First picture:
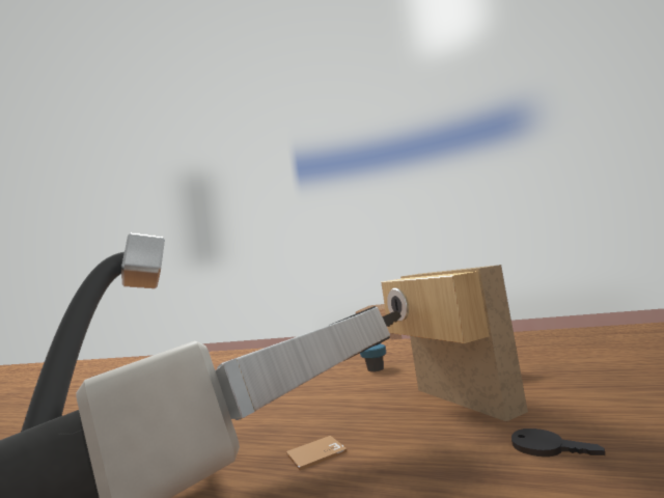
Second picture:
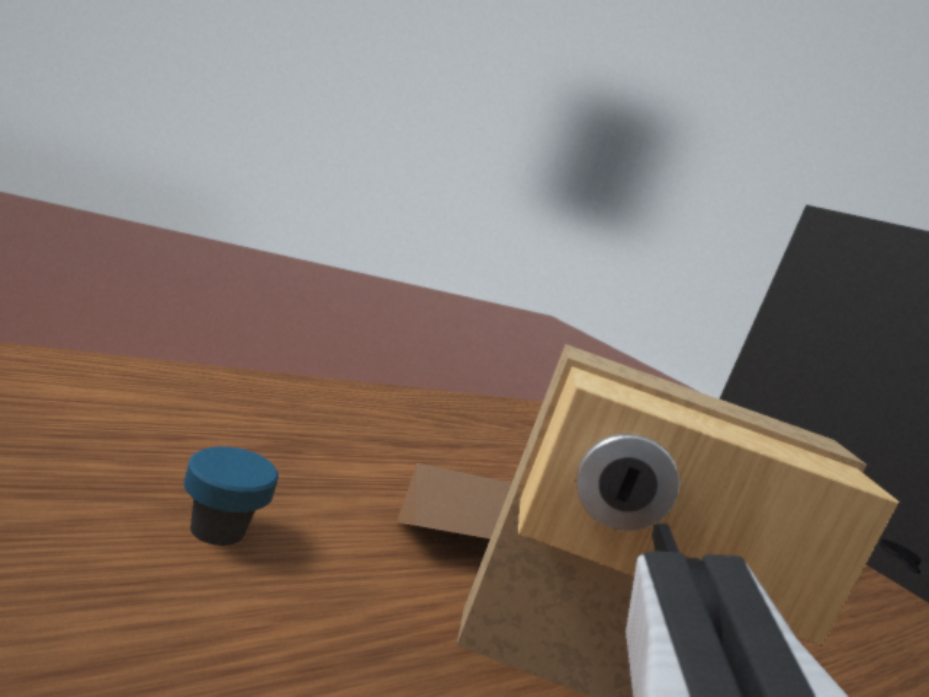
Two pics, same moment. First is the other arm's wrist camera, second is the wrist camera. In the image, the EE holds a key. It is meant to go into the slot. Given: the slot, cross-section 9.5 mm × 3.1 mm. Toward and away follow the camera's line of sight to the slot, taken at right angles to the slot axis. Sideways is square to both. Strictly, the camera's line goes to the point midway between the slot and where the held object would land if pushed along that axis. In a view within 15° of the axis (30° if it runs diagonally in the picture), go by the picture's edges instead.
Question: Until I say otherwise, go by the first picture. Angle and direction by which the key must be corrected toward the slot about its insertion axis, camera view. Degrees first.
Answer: 16° clockwise

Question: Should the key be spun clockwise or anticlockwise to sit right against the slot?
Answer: clockwise

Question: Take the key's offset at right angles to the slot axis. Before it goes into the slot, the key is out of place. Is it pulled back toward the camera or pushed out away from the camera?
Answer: Pulled back

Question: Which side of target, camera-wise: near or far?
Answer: Near.

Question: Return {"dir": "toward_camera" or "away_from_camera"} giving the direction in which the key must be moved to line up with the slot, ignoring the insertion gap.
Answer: {"dir": "away_from_camera"}

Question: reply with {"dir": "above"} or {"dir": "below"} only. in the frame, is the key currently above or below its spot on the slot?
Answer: {"dir": "below"}

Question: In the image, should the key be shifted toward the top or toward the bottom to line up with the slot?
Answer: Toward the top

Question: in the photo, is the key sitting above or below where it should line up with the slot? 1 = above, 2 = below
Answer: 2

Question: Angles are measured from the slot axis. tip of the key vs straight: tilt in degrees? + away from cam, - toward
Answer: +6°

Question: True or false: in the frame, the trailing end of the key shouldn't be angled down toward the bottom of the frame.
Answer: True

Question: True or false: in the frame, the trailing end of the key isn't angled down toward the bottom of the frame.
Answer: False

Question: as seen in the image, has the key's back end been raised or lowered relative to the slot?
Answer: it's been lowered.
